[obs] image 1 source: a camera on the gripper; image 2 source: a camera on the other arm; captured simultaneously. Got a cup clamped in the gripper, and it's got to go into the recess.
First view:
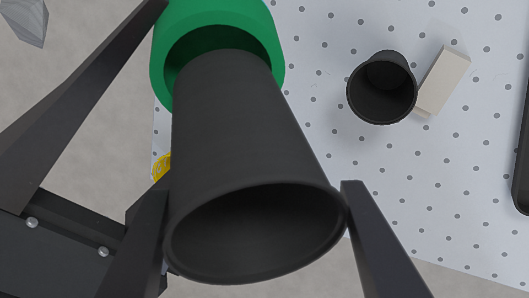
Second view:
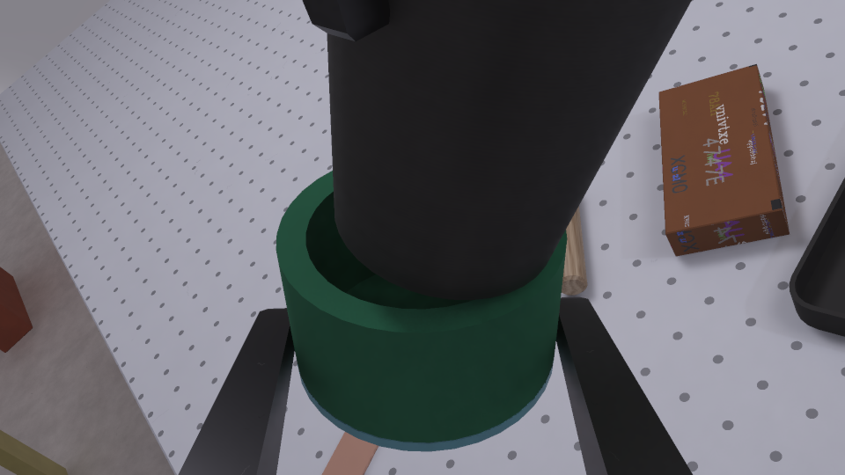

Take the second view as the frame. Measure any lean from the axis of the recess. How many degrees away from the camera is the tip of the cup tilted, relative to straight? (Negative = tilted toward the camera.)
3°
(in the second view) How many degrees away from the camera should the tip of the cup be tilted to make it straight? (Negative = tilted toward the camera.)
-3°
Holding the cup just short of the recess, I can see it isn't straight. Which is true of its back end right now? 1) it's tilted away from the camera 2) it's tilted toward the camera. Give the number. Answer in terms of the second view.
2
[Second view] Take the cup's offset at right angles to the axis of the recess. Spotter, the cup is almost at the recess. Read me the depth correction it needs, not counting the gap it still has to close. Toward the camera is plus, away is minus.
-2 mm
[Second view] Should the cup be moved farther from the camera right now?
Yes
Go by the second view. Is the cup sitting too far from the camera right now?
No
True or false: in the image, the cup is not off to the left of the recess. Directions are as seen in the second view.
True
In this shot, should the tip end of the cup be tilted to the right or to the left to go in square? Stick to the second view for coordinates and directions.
It should be tilted to the right.
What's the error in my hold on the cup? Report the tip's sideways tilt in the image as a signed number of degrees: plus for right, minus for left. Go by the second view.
-11°
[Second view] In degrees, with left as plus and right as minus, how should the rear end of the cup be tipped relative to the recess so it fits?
+11°
